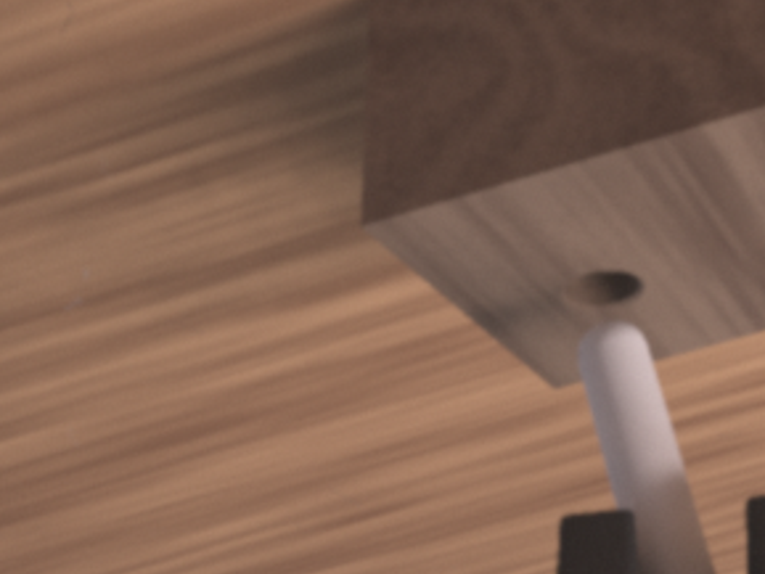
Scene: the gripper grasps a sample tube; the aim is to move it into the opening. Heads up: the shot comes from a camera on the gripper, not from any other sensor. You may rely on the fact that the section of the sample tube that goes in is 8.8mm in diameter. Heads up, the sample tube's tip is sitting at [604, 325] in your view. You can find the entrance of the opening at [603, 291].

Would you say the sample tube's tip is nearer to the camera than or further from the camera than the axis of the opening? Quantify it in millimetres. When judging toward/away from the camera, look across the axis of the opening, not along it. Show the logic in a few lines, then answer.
Tip at [604, 325], opening at [603, 291]
Gap along the axis ≈ 6.9 mm
Pushed straight in, it lands at [600, 278]
Its miss has a component of 12.8 px nearer to the camera
Scale that way ≈ 3.64 px/mm
Offset = 12.8 / 3.64 = 3.5 mm
So: 3.5 mm nearer
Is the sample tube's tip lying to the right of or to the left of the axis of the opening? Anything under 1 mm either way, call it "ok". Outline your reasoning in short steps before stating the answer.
Tip at [604, 325], opening at [603, 291]
Gap along the axis ≈ 6.9 mm
Pushed straight in, it lands at [600, 278]
Its miss has a component of 1.6 px to the left
Scale that way ≈ 7.66 px/mm
Offset = 1.6 / 7.66 = 0.2 mm
So: ok
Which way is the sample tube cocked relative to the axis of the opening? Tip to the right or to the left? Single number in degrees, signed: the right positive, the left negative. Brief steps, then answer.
Tip at [604, 325]
30 mm back along its center line: [668, 549]
If it were straight, that would be at [623, 559]
The difference has a component of 45.5 px to the right
At about 8.78 px/mm, that's 45.5 / 8.78 = 5.2 mm
Its back end leans asin(5.2 / 30) = 10° that way, so its tip points to the left
So: -10
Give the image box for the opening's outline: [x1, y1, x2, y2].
[565, 272, 640, 308]
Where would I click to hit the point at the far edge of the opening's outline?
[604, 308]
